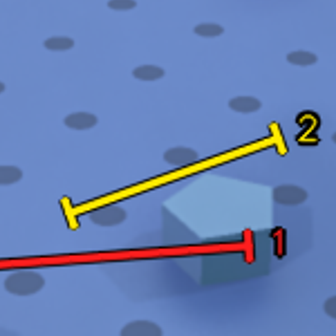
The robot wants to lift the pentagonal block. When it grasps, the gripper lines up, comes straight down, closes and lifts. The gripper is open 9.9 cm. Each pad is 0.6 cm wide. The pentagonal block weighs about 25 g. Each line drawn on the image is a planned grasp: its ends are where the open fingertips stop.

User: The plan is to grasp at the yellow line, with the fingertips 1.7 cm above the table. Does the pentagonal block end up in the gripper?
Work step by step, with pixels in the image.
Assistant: Open fingertips: [69, 213] and [278, 138]
Way in: clear.
Between the pads: nothing. They close 0.8 cm to the side of it.
Answer: No
